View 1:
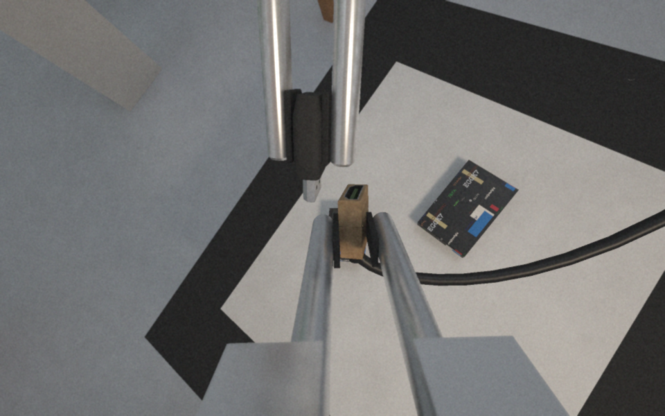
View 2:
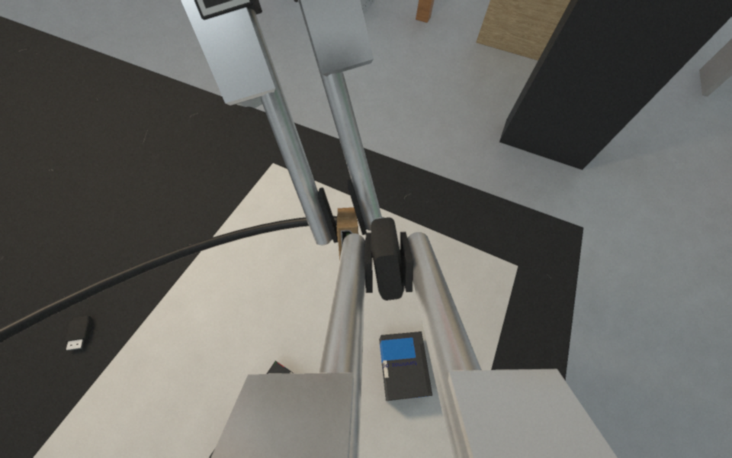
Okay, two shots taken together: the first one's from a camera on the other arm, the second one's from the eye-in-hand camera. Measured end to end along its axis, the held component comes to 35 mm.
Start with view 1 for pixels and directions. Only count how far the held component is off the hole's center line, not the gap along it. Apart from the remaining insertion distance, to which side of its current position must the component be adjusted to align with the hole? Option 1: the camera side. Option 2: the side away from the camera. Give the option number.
2
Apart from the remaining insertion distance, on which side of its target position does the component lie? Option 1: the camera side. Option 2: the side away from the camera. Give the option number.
1
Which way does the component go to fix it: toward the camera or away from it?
Away from the camera, 1.4 mm.
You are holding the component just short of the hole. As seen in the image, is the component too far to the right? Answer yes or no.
No
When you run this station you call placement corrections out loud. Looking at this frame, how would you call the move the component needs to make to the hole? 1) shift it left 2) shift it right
2
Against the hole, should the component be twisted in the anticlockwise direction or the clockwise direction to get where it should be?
clockwise
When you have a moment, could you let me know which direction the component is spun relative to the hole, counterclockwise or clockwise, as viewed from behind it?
Counterclockwise
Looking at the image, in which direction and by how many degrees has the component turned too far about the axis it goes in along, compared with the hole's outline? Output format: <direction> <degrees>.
counterclockwise 7
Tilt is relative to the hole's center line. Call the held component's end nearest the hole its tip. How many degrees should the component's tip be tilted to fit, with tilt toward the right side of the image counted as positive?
5°
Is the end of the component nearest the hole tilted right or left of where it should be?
left
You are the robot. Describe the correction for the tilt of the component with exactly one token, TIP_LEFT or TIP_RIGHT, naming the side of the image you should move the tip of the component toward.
TIP_RIGHT
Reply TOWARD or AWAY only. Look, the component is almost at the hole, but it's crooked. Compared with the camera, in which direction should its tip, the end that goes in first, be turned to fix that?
TOWARD
